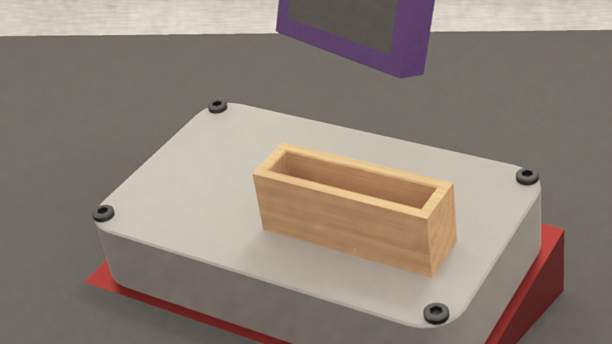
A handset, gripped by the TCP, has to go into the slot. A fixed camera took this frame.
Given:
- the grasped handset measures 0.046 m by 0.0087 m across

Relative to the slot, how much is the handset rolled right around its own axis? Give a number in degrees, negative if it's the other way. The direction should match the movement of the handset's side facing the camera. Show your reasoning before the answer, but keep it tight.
Across its tip, its midline runs from (287, 30) to (411, 77)
Matched to the slot, that would run from (271, 33) to (426, 73)
So it's rolled about 17° left
Answer: -17

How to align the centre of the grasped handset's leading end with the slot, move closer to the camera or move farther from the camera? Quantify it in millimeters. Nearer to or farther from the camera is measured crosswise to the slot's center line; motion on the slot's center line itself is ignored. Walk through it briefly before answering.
Tip at (346, 52), slot at (350, 178)
Gap along the axis ≈ 33.7 mm
Pushed straight in, it lands at (359, 157)
Its miss has a component of 19.1 px farther from the camera
Scale that way ≈ 2.15 px/mm
Offset = 19.1 / 2.15 = 8.9 mm
Answer: 8.9 mm closer

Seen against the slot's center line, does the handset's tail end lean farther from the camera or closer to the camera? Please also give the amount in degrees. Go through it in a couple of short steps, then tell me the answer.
If it were straight, the handset would be seen about 60° from end-on
It's seen about 76° from end-on
Its tail end leans 76 - 60 = 16° farther from the camera, so its tip points closer to the camera
Answer: 16° farther

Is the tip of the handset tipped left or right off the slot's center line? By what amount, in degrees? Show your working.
Tip at (346, 52)
10 mm back along its center line: (351, 14)
If it were straight, that would be at (342, 18)
The difference has a component of 9.6 px right
At about 3.93 px/mm, that's 9.6 / 3.93 = 2.4 mm
Its tail end leans asin(2.4 / 10) = 14° that way, so its tip points left
Answer: 14° left
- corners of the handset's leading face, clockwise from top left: (275, 31), (298, 29), (423, 75), (399, 78)
